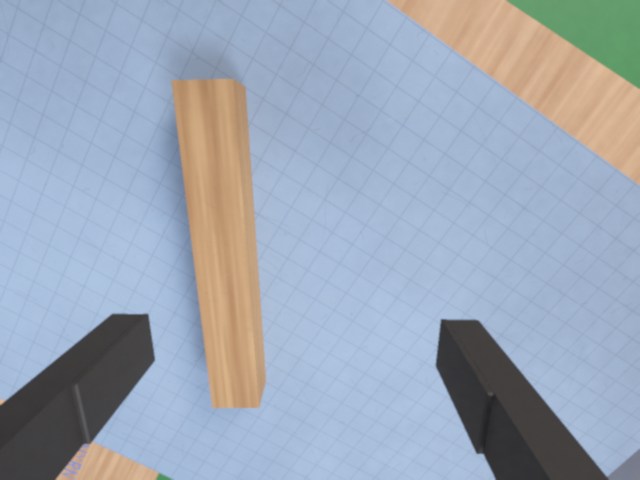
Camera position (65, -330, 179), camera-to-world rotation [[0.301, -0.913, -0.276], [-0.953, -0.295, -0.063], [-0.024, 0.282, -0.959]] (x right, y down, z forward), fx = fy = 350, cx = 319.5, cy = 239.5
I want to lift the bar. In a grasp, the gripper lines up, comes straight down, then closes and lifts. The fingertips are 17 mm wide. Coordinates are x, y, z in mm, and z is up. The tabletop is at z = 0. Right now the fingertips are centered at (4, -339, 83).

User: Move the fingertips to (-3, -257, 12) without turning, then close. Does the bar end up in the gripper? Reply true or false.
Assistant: false

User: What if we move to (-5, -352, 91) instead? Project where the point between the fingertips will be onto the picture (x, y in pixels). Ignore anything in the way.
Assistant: (326, 389)

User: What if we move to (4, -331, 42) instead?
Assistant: (286, 280)

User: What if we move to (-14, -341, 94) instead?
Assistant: (280, 413)

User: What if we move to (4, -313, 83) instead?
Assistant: (215, 317)

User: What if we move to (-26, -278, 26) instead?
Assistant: (168, 290)

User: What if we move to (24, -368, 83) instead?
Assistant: (407, 310)
